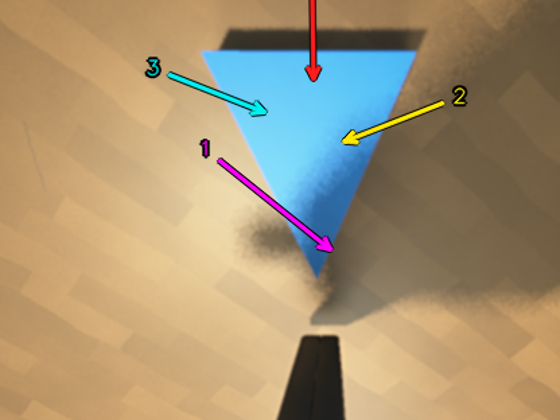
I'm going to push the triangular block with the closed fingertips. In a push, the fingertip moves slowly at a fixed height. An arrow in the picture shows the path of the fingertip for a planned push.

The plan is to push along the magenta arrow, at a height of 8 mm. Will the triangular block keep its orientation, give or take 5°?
No.
